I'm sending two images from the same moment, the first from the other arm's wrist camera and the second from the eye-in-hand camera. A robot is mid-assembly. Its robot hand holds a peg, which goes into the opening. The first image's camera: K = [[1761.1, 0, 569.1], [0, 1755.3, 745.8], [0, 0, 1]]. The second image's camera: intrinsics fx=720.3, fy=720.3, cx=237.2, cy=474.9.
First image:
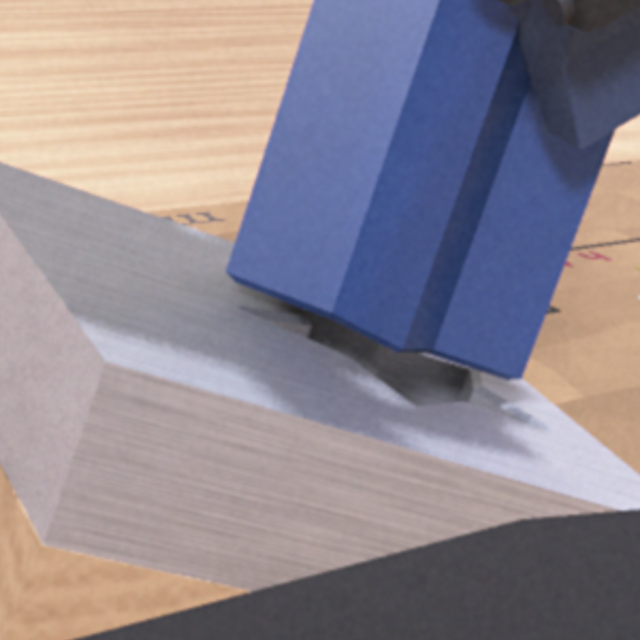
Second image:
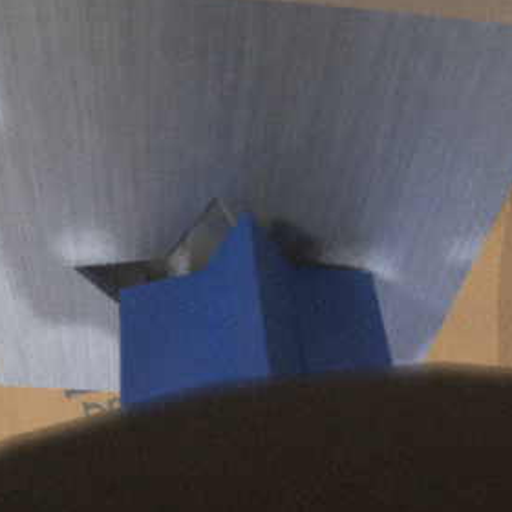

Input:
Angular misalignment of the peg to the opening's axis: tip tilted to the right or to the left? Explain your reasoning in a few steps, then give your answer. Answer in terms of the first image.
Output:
Tip at (366, 324)
30 mm back along its center line: (442, 108)
If it were straight, that would be at (450, 111)
The difference has a component of 8.7 px to the left
At about 7.77 px/mm, that's 8.7 / 7.77 = 1.1 mm
Its rear end leans asin(1.1 / 30) = 2° that way, so its tip points to the right
=> Right

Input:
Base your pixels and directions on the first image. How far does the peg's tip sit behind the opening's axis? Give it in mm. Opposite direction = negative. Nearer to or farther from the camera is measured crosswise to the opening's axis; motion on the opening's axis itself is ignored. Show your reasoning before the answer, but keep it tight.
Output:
The first image: tip at (366, 324), opening at (398, 358)
The second image: tip at (245, 305), opening at (208, 307)
Let g be the gap along the axis, d the offset away from the first image's camera, and s the offset to the right in the first image
s ≈ -5.6 mm
In the first image it looks 2.5 mm out along the axis: 0.98 g + 0.18 d = 2.5
In the second image it looks 6.4 mm across the axis (right is positive): 0.87 d - 0.49 s = 6.4
Solving: g = 1.8 mm, d = 4.2 mm
=> 4.2

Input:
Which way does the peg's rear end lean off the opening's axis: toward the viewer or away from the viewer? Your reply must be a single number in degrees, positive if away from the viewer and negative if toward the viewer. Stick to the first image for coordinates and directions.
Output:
5

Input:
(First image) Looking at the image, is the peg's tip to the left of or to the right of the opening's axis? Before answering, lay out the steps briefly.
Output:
Tip at (366, 324), opening at (398, 358)
Gap along the axis ≈ 1.8 mm
Pushed straight in, it lands at (362, 336)
Its miss has a component of 42.1 px to the left
Scale that way ≈ 7.48 px/mm
Offset = 42.1 / 7.48 = 5.6 mm
=> Left

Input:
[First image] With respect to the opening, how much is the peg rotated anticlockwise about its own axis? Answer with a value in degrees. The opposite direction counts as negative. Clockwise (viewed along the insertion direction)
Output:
5
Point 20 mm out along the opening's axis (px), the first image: (455, 218)
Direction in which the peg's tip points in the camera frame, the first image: [-0.36, 0.89, 0.27]
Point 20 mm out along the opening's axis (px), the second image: (206, 398)
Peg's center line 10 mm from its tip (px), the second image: (250, 350)
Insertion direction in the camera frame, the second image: [0.00, -0.87, 0.49]
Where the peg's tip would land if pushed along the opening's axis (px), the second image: (245, 297)
